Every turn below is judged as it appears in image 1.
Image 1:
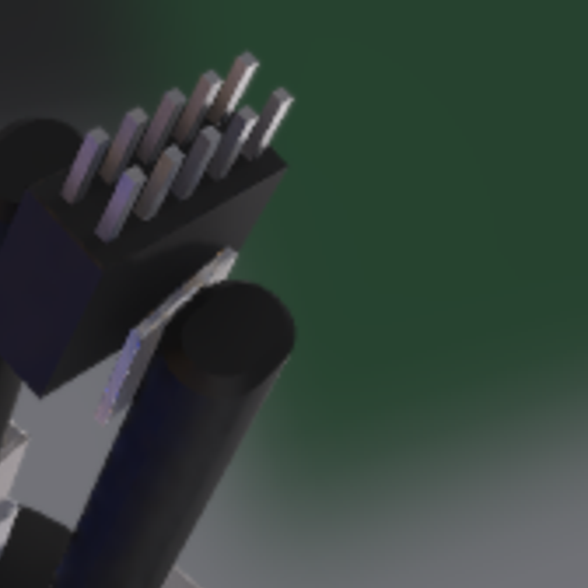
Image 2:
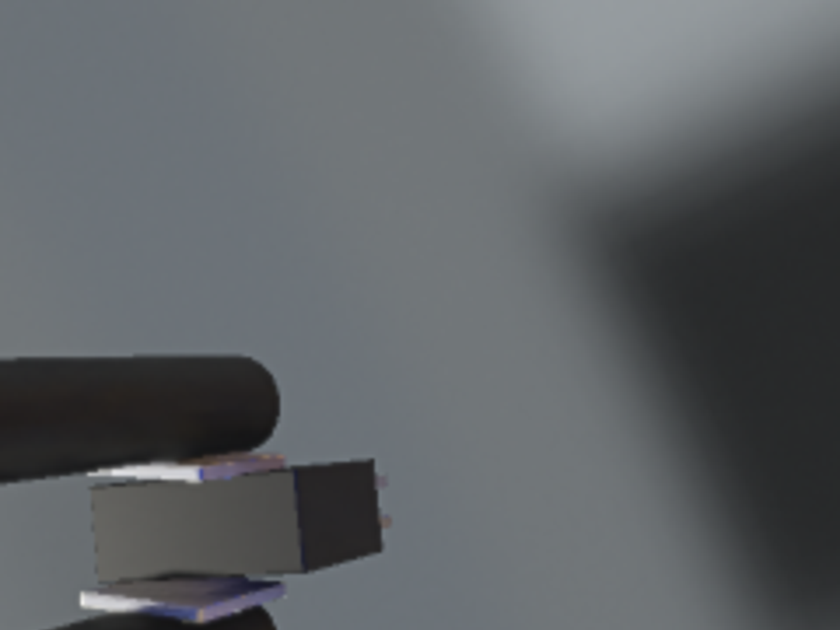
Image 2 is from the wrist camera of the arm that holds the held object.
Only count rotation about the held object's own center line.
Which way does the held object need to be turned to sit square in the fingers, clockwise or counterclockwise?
Counterclockwise
